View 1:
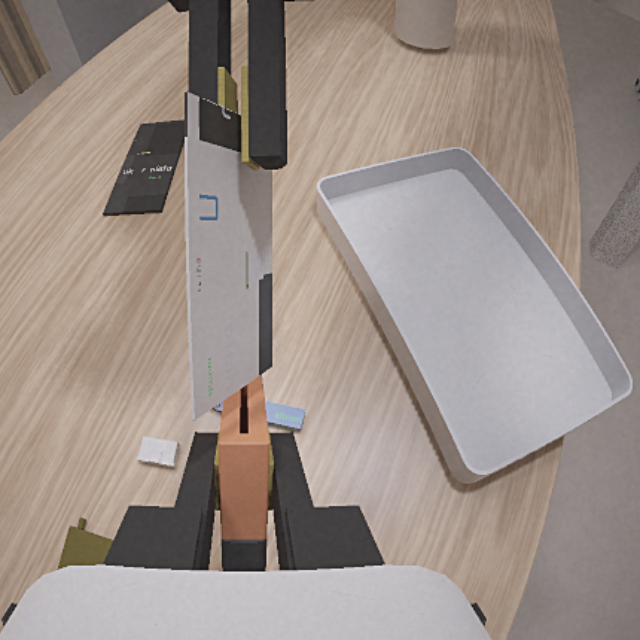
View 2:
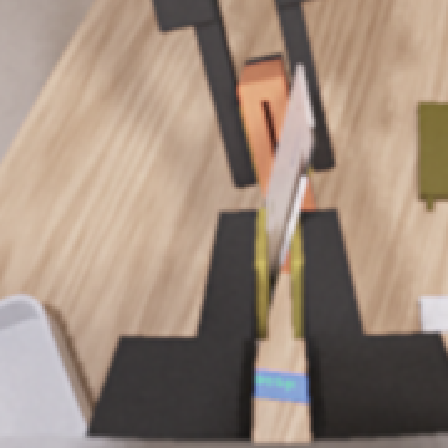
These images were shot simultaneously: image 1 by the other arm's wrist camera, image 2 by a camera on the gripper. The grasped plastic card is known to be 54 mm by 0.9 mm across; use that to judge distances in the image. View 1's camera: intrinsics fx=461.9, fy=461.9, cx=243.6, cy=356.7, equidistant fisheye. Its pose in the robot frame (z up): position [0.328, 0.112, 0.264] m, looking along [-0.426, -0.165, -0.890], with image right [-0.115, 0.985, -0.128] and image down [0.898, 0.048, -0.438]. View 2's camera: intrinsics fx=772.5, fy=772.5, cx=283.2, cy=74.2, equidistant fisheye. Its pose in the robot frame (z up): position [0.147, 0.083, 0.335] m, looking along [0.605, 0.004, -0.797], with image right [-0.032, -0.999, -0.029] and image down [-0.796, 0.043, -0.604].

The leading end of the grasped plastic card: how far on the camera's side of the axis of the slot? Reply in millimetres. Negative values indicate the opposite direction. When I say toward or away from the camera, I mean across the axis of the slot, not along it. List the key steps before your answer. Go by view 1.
View 1: tip at [238, 390], slot at [244, 400]
View 2: tip at [279, 146], slot at [283, 180]
Let g be the gap along the axis, d the offset away from view 1's camera, and s the offset to the right in view 1
s ≈ -2.0 mm
In view 1 it looks 3.2 mm out along the axis: 0.93 g + 0.37 d = 3.2
In view 2 it looks -10.6 mm out along the axis: 0.32 g + 0.93 d + 0.2 s = -10.6
Solving: g = 9.0 mm, d = -14.1 mm
Answer: 14.1

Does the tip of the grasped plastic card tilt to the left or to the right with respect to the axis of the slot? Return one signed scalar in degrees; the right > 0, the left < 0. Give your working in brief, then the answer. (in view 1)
Tip at [238, 390]
50 mm back along its center line: [236, 230]
If it were straight, that would be at [237, 230]
The difference has a component of 1.1 px to the left
At about 3.37 px/mm, that's 1.1 / 3.37 = 0.3 mm
Its back end leans asin(0.3 / 50) = 0° that way
Answer: 0

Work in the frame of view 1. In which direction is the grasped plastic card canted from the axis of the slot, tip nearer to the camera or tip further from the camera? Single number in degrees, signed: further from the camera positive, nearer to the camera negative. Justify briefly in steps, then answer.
If it were straight, the grasped plastic card would be seen about 70° from end-on
It's seen about 70° from end-on
Its back end leans 70 - 70 = 0°
Answer: 0

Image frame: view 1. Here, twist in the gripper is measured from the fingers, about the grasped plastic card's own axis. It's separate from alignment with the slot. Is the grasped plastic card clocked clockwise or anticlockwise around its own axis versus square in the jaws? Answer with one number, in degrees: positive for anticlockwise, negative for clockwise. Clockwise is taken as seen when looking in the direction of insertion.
-14

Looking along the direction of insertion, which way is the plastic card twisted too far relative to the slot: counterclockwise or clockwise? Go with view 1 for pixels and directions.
clockwise

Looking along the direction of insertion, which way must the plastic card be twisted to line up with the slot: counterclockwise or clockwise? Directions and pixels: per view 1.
counterclockwise

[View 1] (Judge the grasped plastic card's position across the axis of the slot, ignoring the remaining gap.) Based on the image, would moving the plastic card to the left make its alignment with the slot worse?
Yes

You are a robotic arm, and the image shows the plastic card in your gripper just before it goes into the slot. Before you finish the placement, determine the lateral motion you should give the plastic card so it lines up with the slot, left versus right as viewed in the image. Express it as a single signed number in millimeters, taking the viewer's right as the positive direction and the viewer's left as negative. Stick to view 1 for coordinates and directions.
+2.0 mm

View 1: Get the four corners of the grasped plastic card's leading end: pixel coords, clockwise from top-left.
[194, 418], [268, 368], [270, 368], [197, 419]

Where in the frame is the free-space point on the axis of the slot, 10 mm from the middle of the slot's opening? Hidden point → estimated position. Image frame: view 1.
[244, 373]

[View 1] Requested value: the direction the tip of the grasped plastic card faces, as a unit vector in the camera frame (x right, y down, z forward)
[0.01, 0.96, 0.27]

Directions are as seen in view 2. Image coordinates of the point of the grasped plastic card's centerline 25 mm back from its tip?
[279, 171]

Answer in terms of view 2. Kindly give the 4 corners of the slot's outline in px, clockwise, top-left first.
[260, 100], [268, 98], [304, 254], [296, 256]

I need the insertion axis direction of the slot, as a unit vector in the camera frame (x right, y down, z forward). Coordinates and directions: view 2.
[0.00, -0.19, 0.98]

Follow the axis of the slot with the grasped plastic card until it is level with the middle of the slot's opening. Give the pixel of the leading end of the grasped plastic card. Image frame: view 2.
[279, 139]

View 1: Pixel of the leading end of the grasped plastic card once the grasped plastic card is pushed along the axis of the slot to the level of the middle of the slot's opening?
[238, 415]

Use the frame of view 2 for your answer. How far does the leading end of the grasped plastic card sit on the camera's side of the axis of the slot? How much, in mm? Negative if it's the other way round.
14.2

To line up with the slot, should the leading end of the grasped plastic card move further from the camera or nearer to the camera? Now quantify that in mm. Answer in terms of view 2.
14.2 mm further
